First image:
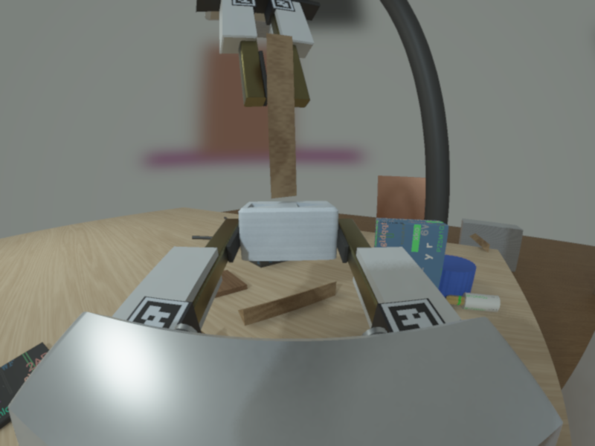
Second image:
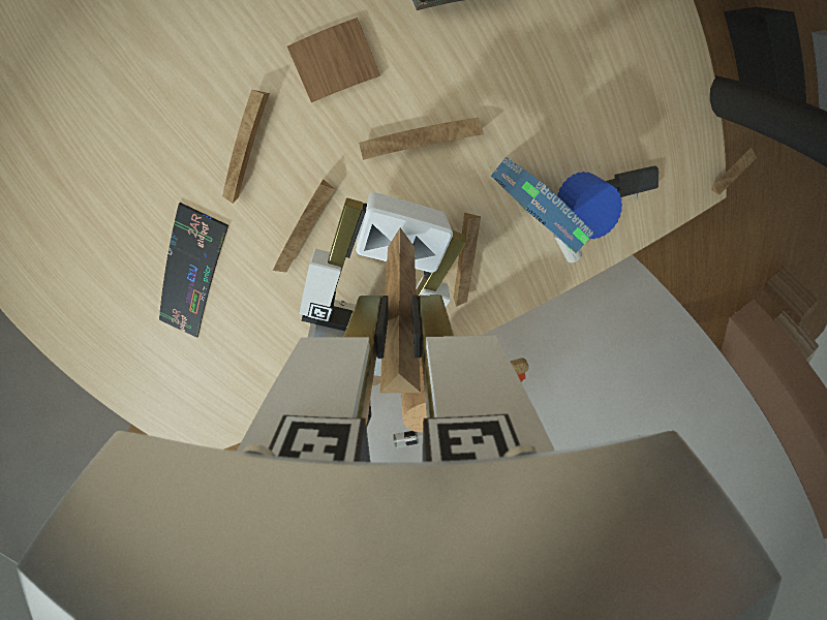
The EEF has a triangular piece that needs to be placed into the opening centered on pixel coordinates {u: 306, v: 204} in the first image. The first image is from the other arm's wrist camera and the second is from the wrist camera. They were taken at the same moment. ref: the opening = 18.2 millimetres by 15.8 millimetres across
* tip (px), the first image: (281, 195)
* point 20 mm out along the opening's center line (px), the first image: (306, 167)
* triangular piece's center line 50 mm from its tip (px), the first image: (278, 105)
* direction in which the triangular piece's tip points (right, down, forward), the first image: [0.03, 0.95, 0.31]
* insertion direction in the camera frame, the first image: [0.01, 0.98, 0.21]
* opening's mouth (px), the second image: (419, 250)
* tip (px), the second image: (400, 240)
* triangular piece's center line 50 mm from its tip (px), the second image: (400, 304)
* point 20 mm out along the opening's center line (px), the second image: (423, 269)
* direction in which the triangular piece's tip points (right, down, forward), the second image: [-0.01, -0.71, 0.70]
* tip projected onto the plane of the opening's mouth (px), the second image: (400, 236)
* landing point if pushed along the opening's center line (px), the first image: (281, 203)

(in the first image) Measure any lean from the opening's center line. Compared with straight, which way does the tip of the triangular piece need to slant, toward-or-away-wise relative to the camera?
Toward the camera

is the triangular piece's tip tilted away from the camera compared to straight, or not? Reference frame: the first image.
yes

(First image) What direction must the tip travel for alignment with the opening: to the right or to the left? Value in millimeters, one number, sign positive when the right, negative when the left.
13.6

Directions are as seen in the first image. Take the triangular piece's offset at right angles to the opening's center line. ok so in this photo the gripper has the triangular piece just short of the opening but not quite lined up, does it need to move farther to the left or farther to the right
farther to the right

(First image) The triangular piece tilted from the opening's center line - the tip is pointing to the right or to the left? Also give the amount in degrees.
right, 1.2°

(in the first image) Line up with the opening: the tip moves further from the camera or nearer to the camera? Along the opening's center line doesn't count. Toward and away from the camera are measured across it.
nearer

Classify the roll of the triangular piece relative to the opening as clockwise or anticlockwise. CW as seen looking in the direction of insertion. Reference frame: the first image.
clockwise
